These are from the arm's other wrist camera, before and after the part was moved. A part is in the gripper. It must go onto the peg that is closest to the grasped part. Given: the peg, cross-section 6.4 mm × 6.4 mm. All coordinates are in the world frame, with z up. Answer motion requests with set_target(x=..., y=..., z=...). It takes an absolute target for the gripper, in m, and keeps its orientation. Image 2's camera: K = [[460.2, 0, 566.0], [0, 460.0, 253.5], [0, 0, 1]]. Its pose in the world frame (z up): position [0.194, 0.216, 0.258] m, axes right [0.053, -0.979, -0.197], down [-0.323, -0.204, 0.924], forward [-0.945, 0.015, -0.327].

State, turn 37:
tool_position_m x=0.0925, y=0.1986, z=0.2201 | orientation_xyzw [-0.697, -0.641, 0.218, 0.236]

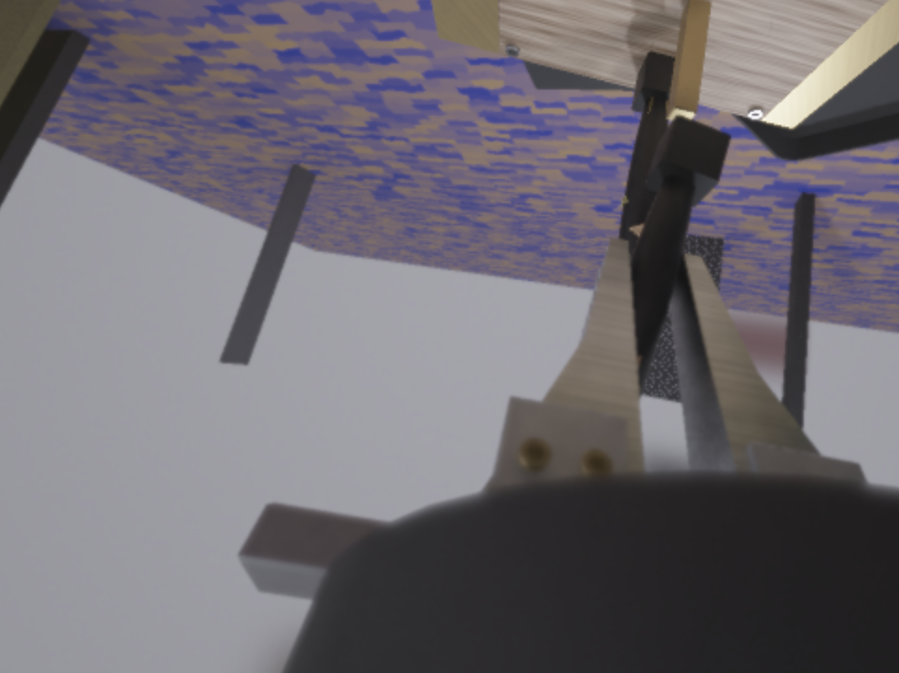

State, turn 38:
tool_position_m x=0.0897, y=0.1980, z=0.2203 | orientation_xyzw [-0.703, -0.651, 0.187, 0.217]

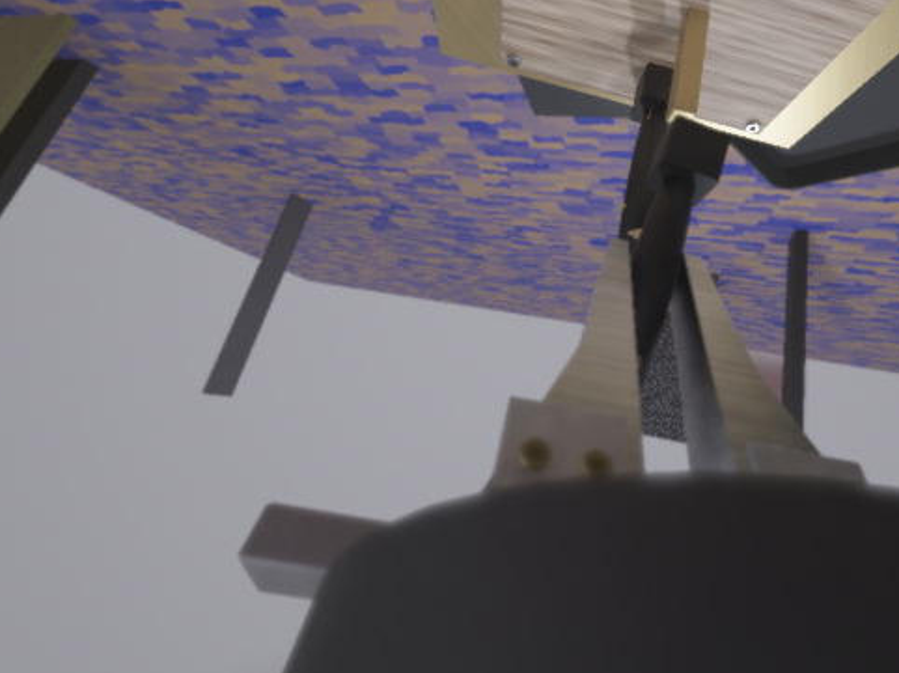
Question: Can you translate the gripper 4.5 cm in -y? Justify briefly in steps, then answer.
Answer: Now at x=0.0897, y=0.1980, z=0.2203
Move by x=0.0000, y=-0.0450, z=0.0000
x: 0.0897 + 0.0000 = 0.0897
y: 0.1980 - 0.0450 = 0.1530
z: 0.2203 + 0.0000 = 0.2203
Answer: set_target(x=0.0897, y=0.1530, z=0.2203)
